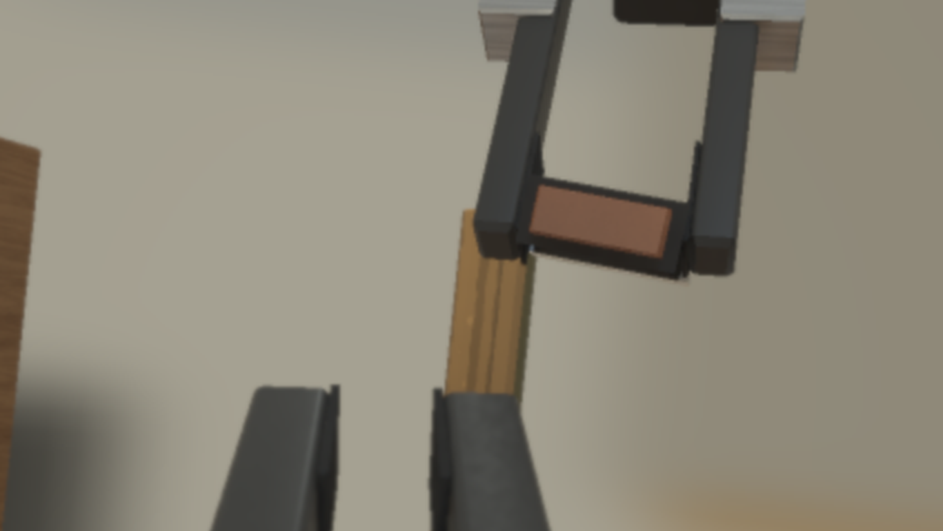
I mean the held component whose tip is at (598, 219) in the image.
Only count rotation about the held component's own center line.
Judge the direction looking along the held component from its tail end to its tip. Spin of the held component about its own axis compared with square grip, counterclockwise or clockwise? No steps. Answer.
Counterclockwise

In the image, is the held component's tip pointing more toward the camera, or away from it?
Toward

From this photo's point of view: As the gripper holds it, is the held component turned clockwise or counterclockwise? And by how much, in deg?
Clockwise, 7 deg
